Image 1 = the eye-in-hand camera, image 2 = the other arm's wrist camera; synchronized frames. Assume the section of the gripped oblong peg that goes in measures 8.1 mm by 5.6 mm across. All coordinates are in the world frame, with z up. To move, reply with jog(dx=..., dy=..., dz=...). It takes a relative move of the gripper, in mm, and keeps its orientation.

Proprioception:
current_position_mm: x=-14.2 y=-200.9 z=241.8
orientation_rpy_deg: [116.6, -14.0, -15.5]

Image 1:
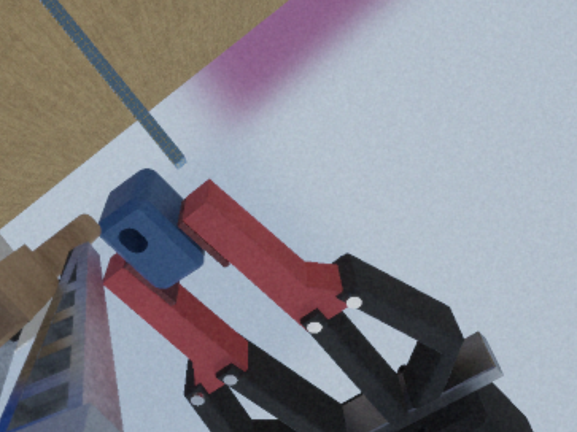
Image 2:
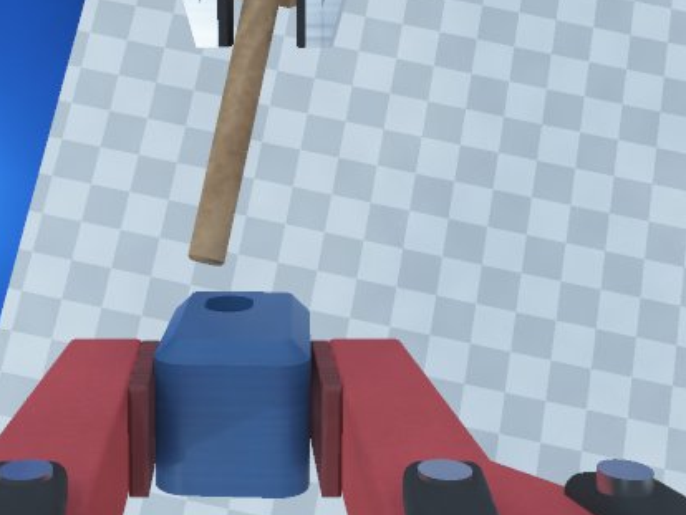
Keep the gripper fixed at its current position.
jog(dx=0.0, dy=0.0, dz=0.0)

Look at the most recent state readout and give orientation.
[116.6, -14.0, -15.5]
